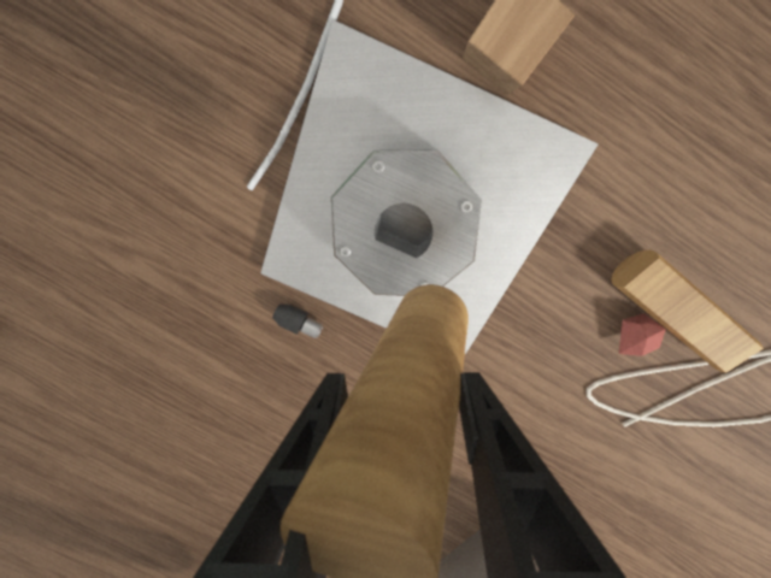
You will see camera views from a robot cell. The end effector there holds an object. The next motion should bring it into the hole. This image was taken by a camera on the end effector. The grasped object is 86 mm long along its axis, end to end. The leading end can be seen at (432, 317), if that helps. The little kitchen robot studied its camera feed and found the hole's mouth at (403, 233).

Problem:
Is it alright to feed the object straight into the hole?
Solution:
Not yet. Tilt the object's tail end 8.4 deg right, pivoting on its leading end. Roll it 24.9 deg clockwise, as seen from its tail end. Move the object 17 mm left and 17 mm towards the camera. Then push it straight in.
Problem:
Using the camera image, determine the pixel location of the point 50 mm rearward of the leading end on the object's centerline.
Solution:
(403, 406)
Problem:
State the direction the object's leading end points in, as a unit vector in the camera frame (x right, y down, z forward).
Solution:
[0.28, -0.39, 0.88]
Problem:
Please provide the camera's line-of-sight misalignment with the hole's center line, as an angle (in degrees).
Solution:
13.9 deg
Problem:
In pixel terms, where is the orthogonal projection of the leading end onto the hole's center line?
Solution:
(391, 270)
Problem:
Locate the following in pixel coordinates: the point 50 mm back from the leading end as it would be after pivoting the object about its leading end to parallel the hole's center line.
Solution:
(433, 408)
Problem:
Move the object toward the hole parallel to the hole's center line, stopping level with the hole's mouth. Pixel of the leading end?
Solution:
(432, 267)
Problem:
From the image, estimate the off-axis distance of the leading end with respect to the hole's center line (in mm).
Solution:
24 mm
